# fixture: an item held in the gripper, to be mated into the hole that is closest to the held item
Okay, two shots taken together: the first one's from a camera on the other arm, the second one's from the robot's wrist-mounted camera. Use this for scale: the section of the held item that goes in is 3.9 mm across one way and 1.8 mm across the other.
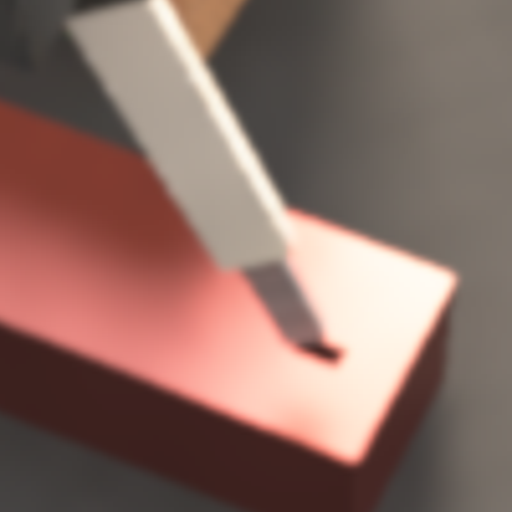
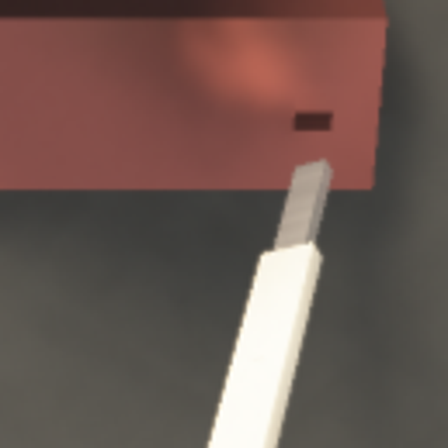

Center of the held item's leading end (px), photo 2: (314, 168)
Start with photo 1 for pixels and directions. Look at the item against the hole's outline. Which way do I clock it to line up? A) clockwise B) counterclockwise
A
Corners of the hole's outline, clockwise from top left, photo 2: (294, 112), (332, 112), (331, 130), (293, 130)
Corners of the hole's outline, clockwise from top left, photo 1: (302, 331), (348, 349), (337, 369), (291, 351)
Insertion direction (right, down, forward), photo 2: [0.00, -0.68, 0.73]
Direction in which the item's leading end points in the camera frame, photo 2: [0.22, -0.82, 0.54]
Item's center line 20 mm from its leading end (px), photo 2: (280, 299)
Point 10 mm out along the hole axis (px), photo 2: (317, 165)
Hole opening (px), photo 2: (313, 121)
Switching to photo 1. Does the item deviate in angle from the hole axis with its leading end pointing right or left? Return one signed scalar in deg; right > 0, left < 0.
+17
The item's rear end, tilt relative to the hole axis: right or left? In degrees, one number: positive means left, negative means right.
+17
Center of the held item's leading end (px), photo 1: (306, 334)
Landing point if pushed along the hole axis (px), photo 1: (306, 374)
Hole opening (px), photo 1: (320, 350)
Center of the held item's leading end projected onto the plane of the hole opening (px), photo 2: (311, 143)
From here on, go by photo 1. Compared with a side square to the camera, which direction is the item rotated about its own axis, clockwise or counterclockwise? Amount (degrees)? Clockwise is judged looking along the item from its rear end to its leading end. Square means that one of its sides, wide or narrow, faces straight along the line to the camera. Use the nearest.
Can't tell exactly from this view: somewhere between 28 degrees clockwise and 5 degrees counterclockwise. I'd look again from closer, or from another side.
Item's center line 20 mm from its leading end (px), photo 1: (232, 209)
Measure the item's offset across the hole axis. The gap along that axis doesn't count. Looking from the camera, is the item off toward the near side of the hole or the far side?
Near side
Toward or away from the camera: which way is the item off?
Toward the camera
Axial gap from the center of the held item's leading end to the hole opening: 6 mm
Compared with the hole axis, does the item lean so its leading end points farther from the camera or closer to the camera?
Farther
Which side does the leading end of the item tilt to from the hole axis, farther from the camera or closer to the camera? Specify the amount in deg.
8 degrees farther
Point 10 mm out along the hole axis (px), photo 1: (321, 277)
